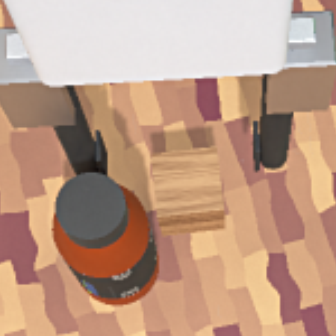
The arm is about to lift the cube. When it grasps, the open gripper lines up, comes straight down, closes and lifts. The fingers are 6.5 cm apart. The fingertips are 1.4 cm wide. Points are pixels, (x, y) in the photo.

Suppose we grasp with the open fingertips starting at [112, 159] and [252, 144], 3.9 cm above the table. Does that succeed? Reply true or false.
false
